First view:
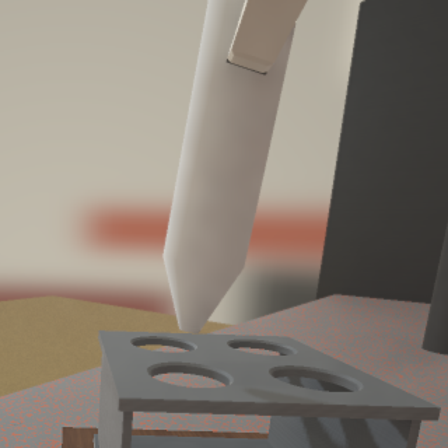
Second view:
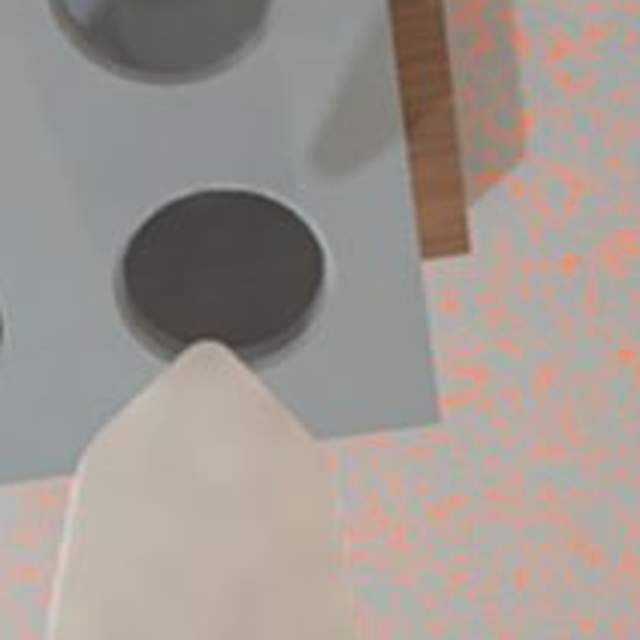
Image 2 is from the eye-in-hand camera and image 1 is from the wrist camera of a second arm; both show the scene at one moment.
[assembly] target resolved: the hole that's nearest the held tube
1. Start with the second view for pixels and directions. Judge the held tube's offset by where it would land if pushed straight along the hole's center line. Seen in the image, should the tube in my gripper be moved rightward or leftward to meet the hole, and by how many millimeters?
Rightward, 2.5 mm

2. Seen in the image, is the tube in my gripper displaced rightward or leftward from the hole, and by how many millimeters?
Leftward, 2.5 mm

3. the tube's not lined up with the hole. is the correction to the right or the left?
to the right

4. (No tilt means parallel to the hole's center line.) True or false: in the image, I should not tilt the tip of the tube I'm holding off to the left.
False

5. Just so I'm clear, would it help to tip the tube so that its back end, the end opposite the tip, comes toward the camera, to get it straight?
No

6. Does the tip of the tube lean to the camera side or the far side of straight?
It leans to the far side, by 6°.

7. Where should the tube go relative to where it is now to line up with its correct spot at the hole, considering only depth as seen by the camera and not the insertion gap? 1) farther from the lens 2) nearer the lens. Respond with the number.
2

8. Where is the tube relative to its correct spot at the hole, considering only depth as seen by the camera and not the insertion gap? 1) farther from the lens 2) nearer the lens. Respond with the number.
1

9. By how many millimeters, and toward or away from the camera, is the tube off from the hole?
1.0 mm away from the camera.
